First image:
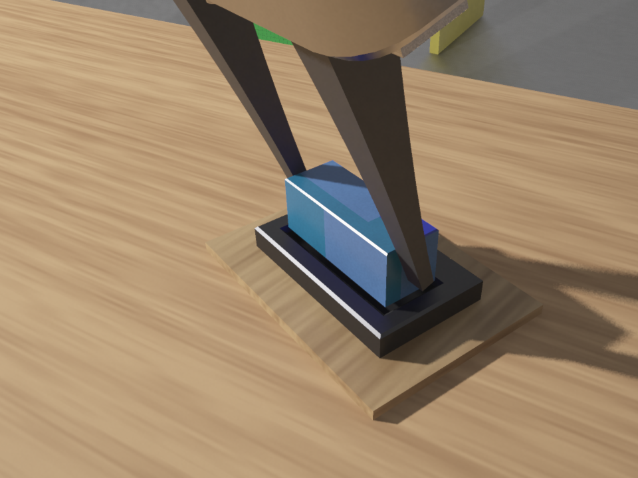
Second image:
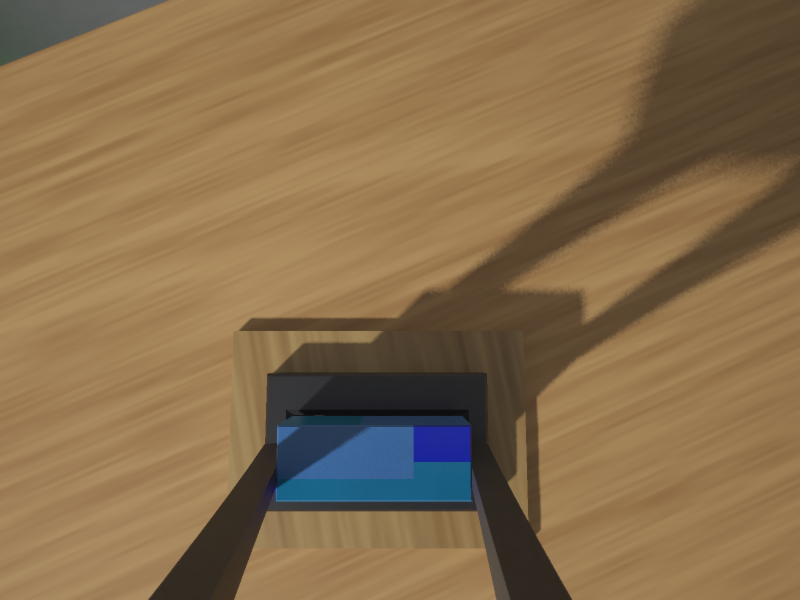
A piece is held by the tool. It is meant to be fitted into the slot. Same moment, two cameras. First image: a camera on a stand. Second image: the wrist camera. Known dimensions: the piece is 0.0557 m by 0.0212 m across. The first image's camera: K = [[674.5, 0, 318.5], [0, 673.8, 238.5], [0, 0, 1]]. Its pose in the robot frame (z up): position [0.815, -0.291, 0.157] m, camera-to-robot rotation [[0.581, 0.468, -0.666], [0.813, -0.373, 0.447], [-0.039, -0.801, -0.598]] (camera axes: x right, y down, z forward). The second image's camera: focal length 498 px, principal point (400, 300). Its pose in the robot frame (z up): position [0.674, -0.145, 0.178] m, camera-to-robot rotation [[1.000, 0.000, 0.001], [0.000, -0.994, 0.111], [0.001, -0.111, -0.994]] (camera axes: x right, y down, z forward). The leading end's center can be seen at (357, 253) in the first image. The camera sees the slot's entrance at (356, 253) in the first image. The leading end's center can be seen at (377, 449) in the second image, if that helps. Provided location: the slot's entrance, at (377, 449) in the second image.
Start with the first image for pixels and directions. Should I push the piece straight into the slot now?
Yes. It's lined up and straight, so push it straight in.
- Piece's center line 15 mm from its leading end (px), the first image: (357, 218)
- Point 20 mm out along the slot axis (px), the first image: (356, 206)
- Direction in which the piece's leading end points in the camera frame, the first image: [0.04, 0.80, 0.60]
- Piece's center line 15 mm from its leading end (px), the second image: (375, 458)
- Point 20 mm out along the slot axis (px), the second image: (374, 462)
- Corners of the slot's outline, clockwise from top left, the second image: (291, 415), (462, 415), (463, 484), (290, 484)
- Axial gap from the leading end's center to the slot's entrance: 0.2 mm
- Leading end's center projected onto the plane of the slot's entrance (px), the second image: (377, 448)
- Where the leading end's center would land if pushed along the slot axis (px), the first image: (357, 253)
